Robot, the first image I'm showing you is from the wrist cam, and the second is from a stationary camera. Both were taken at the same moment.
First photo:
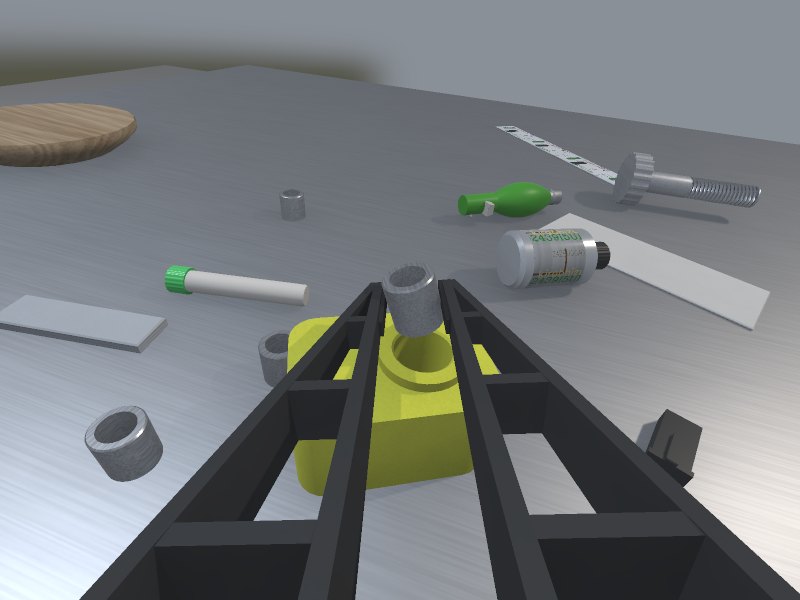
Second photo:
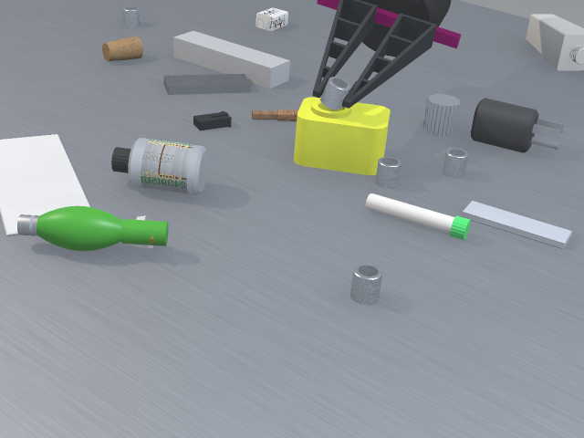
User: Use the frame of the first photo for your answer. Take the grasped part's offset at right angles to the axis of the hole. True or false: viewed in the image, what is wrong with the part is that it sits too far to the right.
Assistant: False
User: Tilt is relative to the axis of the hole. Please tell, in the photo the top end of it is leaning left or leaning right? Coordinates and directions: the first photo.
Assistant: left
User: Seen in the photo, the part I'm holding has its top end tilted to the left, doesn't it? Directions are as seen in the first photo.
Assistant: Yes
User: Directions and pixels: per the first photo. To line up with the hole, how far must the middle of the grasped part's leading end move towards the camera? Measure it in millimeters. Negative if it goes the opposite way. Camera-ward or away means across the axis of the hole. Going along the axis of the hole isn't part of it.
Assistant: 6.5
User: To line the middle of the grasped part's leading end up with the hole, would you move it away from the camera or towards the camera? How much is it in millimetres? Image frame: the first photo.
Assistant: Towards, 6.5 mm
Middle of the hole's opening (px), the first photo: [423, 348]
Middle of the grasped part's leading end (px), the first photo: [418, 320]
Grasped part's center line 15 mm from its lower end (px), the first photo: [407, 278]
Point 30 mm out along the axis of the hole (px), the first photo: [437, 259]
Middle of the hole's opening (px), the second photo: [331, 105]
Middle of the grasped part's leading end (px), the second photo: [331, 103]
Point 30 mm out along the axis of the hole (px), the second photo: [335, 62]
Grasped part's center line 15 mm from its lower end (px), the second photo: [339, 83]
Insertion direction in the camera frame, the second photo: [-0.07, 0.87, 0.49]
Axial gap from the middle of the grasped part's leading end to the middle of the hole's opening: 4.7 mm
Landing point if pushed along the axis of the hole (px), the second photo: [330, 109]
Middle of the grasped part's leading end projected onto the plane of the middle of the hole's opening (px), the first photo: [417, 332]
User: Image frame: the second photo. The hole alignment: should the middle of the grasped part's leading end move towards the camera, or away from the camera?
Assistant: Away
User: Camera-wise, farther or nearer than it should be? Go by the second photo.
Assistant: Nearer
